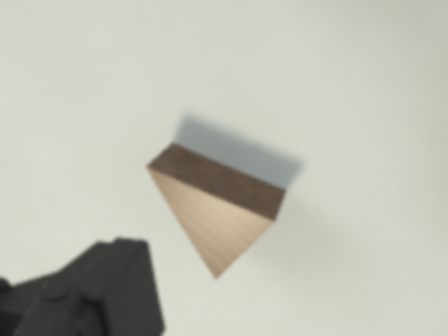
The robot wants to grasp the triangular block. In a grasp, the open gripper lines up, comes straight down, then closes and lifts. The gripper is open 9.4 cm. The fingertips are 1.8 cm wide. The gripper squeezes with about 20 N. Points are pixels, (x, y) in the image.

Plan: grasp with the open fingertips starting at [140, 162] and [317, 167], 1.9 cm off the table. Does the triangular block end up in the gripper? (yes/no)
yes
